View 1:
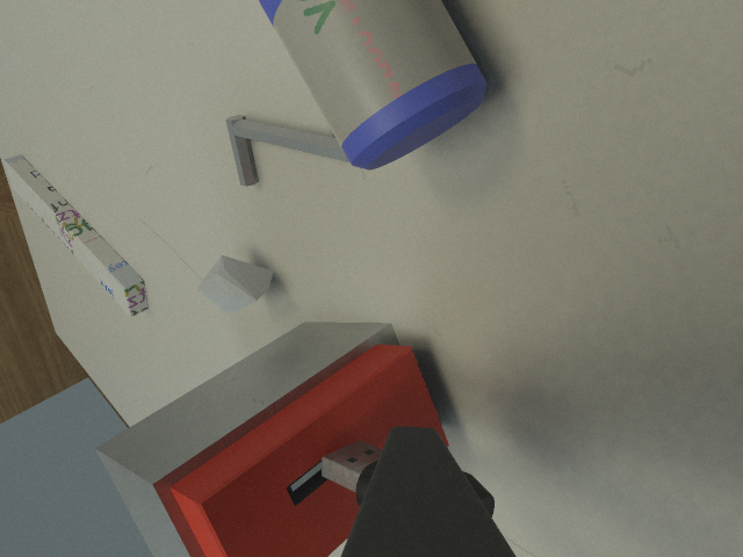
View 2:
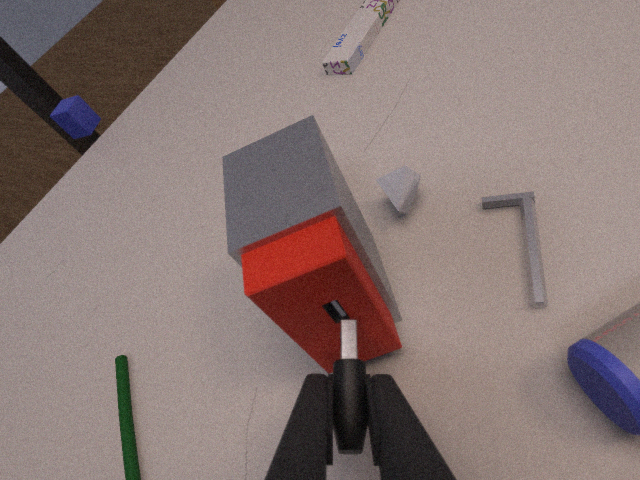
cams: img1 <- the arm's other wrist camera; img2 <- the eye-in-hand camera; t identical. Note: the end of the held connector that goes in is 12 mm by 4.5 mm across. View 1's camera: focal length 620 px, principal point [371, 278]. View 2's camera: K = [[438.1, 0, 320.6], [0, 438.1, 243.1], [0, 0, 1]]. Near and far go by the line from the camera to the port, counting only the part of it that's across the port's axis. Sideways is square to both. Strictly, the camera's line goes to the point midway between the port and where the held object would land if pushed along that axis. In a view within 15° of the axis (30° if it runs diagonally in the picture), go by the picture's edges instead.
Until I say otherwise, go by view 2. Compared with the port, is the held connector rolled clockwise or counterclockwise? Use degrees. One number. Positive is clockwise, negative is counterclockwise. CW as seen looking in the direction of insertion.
+20
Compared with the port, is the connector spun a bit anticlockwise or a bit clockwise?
clockwise
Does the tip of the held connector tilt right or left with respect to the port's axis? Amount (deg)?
right, 13 degrees
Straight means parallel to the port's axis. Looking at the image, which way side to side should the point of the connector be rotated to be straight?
Left
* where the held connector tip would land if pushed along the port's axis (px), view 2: [346, 321]
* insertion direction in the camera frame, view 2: [-0.18, -0.74, 0.65]
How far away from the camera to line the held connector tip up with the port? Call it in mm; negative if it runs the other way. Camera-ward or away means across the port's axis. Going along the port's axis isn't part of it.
-7.0
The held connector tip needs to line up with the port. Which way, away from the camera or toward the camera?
toward
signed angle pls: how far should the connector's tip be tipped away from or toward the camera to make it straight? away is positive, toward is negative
+9°
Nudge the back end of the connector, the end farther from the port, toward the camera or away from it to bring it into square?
Toward the camera
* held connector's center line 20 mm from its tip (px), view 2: [349, 395]
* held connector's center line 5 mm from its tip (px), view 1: [358, 465]
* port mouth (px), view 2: [336, 312]
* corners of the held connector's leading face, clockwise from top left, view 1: [321, 456], [360, 439], [359, 458], [320, 476]
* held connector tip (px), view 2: [347, 326]
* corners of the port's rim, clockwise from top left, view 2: [321, 305], [336, 299], [350, 318], [336, 323]
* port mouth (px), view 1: [312, 479]
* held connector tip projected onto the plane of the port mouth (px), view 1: [337, 456]
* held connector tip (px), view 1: [341, 457]
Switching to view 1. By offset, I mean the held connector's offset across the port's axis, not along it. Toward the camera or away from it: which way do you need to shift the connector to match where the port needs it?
Toward
